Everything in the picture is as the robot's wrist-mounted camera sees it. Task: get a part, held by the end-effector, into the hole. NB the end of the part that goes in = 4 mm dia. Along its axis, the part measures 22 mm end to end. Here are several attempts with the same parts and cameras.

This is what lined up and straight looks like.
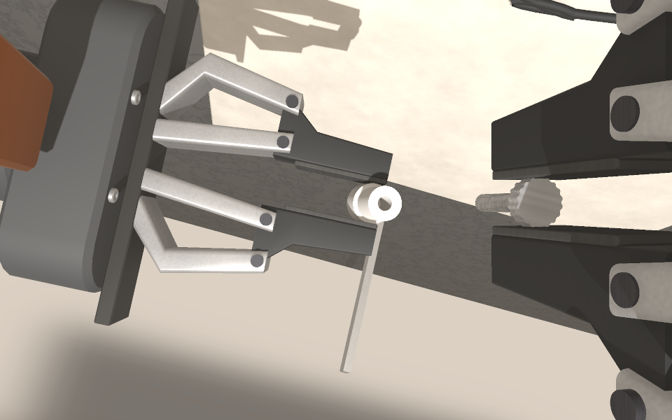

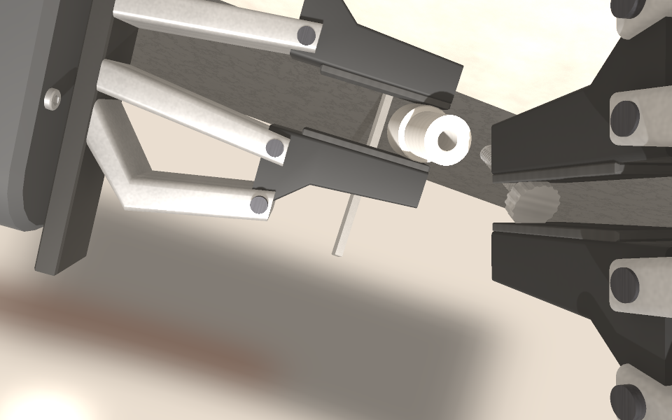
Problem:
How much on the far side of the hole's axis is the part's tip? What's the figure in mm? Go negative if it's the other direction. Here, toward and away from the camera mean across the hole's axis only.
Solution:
4
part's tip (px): (488, 152)
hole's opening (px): (448, 140)

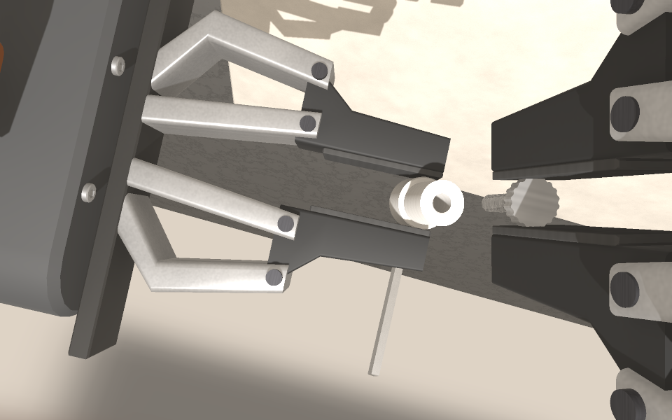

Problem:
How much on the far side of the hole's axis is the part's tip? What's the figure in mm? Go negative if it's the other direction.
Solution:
3
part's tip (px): (489, 203)
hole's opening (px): (442, 203)

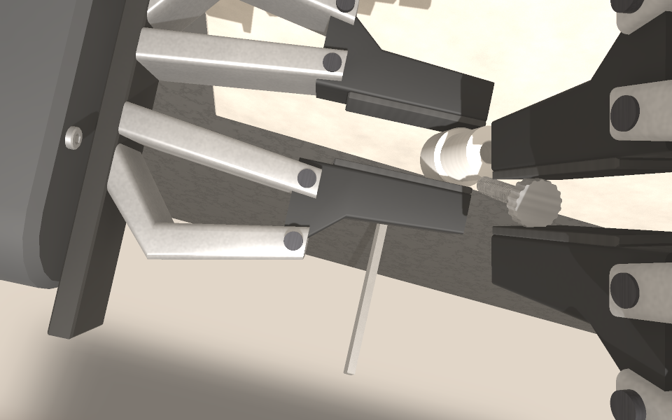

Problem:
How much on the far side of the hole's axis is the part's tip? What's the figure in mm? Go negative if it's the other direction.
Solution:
-3
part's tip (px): (484, 184)
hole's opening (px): (490, 152)

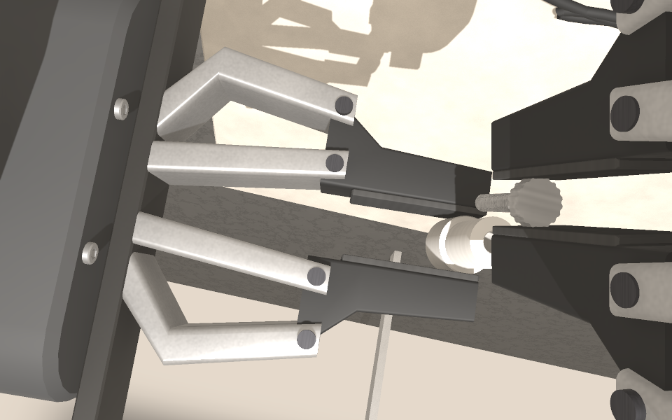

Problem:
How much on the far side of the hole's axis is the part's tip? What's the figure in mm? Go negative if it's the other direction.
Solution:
-3
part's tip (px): (482, 202)
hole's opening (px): (494, 242)

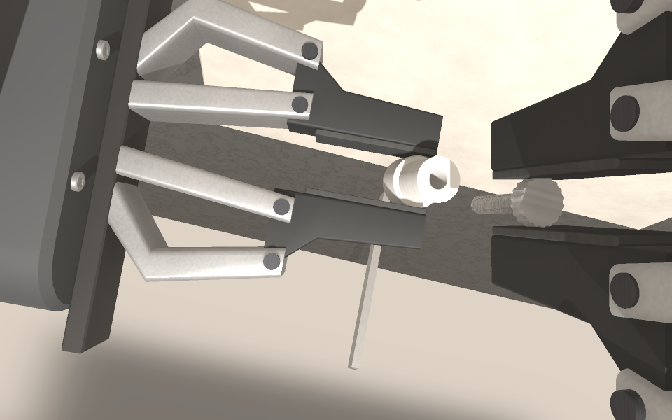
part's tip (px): (478, 204)
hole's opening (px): (438, 179)

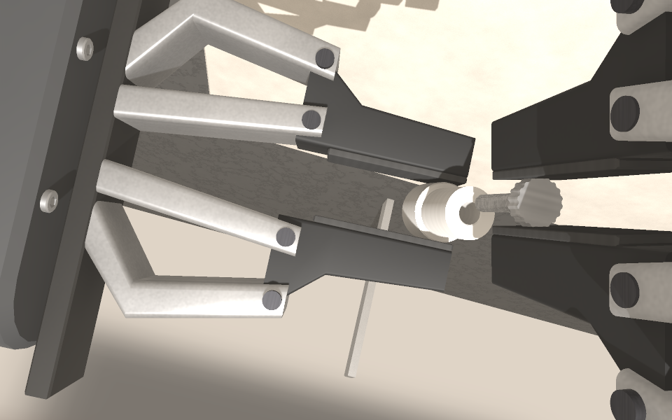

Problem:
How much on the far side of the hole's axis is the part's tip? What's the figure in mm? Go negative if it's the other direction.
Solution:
3
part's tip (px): (482, 203)
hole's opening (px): (470, 213)

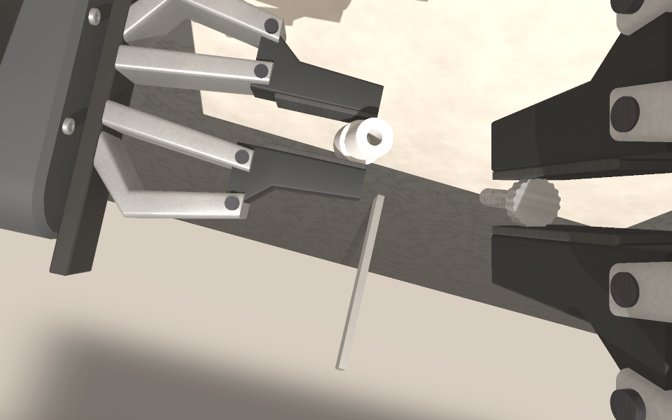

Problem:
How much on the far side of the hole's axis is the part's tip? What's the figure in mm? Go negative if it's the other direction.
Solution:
7
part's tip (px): (487, 196)
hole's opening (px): (374, 137)
